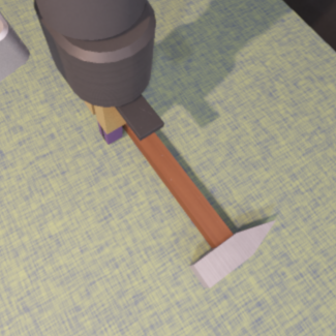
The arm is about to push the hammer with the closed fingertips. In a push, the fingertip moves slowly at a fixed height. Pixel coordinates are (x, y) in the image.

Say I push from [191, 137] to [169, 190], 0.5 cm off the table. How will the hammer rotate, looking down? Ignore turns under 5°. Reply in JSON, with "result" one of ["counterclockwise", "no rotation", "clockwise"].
{"result": "counterclockwise"}

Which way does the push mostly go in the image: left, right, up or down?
down
